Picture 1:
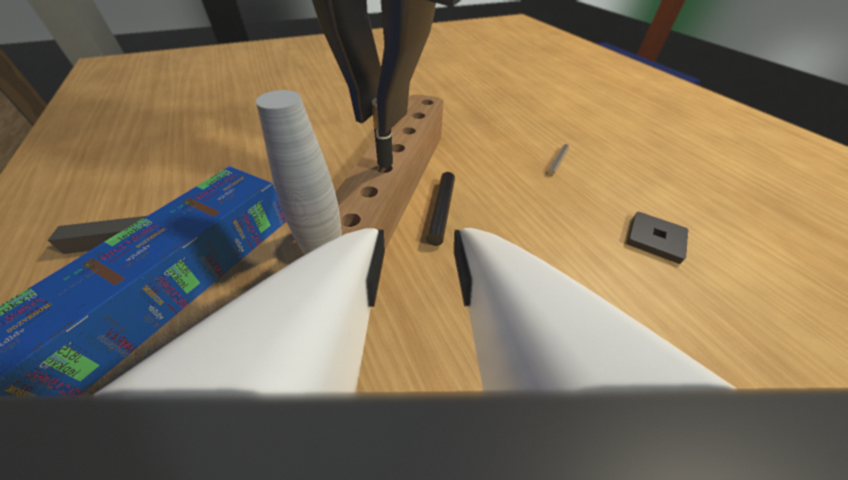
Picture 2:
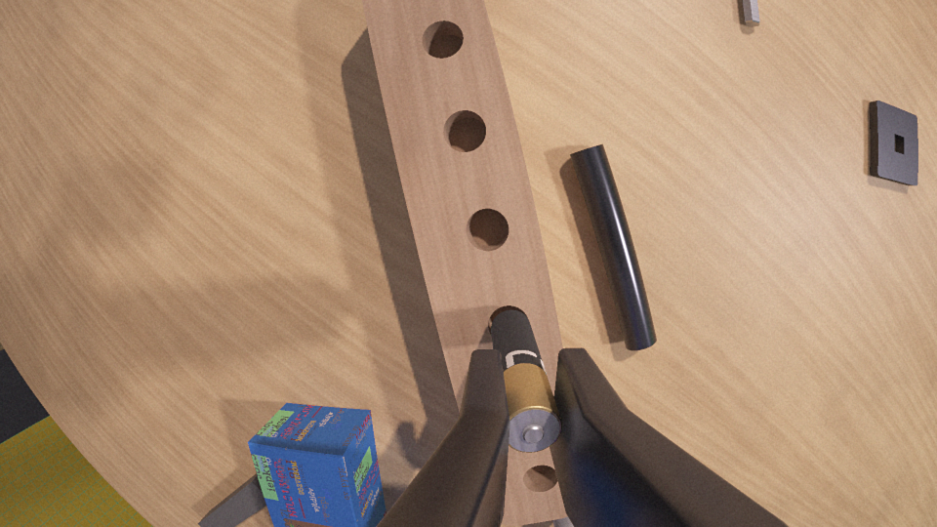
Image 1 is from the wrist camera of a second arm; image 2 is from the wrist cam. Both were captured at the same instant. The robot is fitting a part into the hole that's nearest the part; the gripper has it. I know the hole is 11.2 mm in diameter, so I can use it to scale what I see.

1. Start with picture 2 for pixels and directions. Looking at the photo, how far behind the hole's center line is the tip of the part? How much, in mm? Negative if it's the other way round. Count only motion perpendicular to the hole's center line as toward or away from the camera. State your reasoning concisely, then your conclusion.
Picture 2: tip at [510, 327], hole at [508, 325]
Picture 1: tip at [385, 162], hole at [384, 168]
Let g be the gap along the axis, d the offset away from picture 2's camera, and s the offset to the right in picture 2
s ≈ 0.5 mm
In picture 2 it looks 0.7 mm out along the axis: 0.3 g + 0.95 d - 0.01 s = 0.7
In picture 1 it looks 3.5 mm out along the axis: 0.83 g - 0.47 d - 0.31 s = 3.5
Solving: g = 4.1 mm, d = -0.6 mm
Answer: -0.6
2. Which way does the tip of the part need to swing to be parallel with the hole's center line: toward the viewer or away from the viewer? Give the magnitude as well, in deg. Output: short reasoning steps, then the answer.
Tip at [510, 327]
30 mm back along its center line: [523, 389]
If it were straight, that would be at [512, 374]
The difference has a component of 15.6 px away from the viewer
At about 4.51 px/mm, that's 15.6 / 4.51 = 3.5 mm
Its rear end leans asin(3.5 / 30) = 7° that way, so its tip points toward the viewer
Answer: Away, 7 deg
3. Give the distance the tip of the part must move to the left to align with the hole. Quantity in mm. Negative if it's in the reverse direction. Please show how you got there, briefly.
Tip at [510, 327], hole at [508, 325]
Gap along the axis ≈ 4.1 mm
Pushed straight in, it lands at [510, 323]
Its miss has a component of 1.9 px to the right
Scale that way ≈ 3.68 px/mm
Offset = 1.9 / 3.68 = 0.5 mm
Answer: 0.5
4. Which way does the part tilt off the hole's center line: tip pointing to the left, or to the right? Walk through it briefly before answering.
Tip at [510, 327]
30 mm back along its center line: [523, 389]
If it were straight, that would be at [512, 374]
The difference has a component of 11.5 px to the right
At about 5.03 px/mm, that's 11.5 / 5.03 = 2.3 mm
Its rear end leans asin(2.3 / 30) = 4° that way, so its tip points to the left
Answer: Left
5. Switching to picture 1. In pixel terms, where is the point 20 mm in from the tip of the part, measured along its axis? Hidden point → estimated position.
[383, 137]
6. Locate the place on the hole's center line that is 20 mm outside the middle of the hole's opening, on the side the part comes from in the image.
[382, 141]
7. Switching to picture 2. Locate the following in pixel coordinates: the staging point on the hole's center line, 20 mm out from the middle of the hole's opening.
[509, 351]
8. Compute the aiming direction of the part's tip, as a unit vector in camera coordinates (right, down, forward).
[0.00, -0.27, 0.96]
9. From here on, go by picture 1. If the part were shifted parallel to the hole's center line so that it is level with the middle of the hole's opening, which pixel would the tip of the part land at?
[385, 168]
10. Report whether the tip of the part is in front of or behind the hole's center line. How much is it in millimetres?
Behind, 0.2 mm
